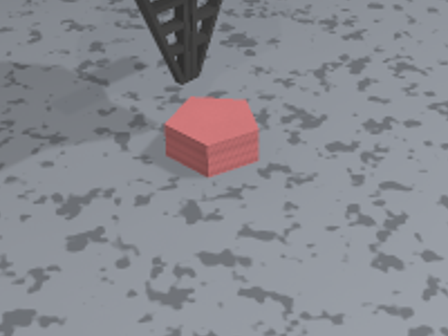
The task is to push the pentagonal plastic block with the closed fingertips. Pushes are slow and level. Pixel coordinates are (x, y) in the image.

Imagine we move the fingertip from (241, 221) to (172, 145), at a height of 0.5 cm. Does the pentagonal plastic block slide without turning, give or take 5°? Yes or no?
No
